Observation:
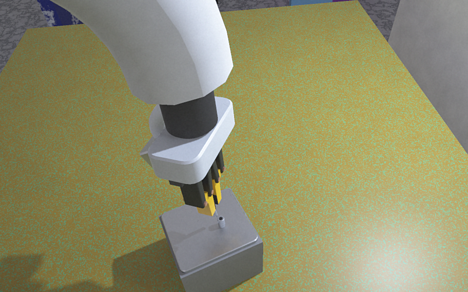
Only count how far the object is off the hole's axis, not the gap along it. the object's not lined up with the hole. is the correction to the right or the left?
to the right

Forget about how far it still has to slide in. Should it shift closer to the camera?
Yes

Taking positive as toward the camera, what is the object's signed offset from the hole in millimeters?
-2.5 mm

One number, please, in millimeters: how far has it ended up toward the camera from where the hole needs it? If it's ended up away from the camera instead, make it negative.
-2.5 mm
